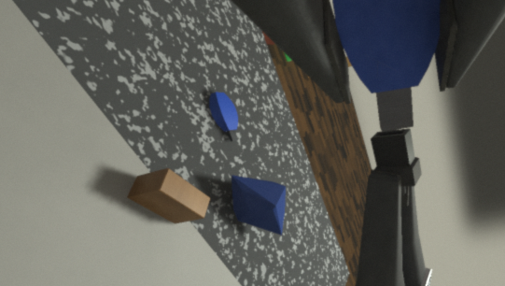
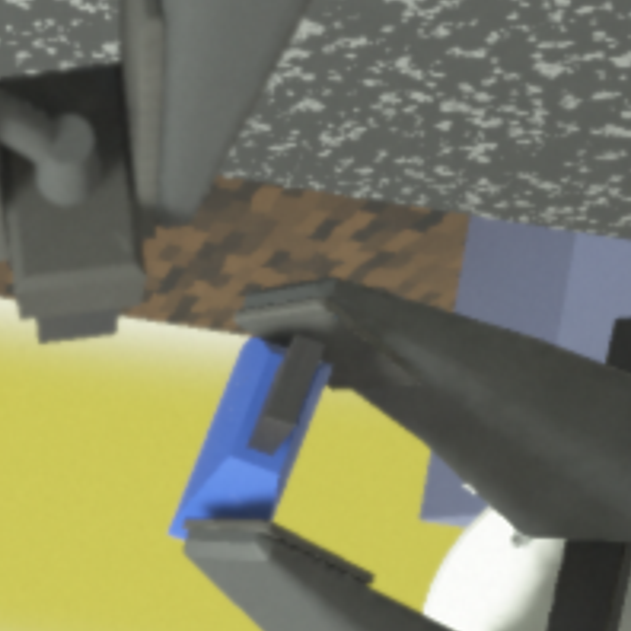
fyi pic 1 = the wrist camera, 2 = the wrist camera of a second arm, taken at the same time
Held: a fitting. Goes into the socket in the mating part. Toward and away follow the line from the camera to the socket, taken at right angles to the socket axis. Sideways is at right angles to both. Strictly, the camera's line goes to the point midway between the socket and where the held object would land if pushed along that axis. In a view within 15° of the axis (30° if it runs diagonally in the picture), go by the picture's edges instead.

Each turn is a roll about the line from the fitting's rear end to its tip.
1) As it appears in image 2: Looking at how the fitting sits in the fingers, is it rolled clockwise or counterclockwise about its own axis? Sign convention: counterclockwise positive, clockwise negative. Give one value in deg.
-7

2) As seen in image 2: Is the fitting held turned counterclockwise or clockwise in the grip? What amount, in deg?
7° clockwise

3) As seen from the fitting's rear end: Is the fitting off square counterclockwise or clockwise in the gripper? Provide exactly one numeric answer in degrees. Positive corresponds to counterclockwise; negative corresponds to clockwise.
+7
